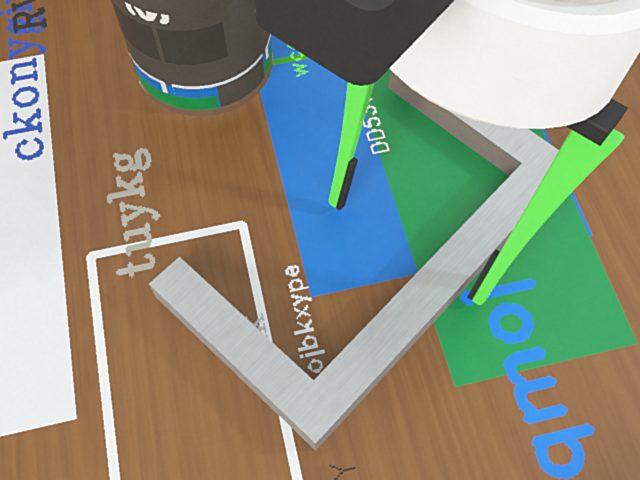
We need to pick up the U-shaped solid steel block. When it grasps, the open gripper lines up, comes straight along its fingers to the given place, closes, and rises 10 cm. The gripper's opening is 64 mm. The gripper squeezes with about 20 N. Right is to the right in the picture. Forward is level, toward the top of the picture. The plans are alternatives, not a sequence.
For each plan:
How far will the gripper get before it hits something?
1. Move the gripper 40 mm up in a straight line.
All the way
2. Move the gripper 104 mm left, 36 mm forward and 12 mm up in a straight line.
About 4 mm
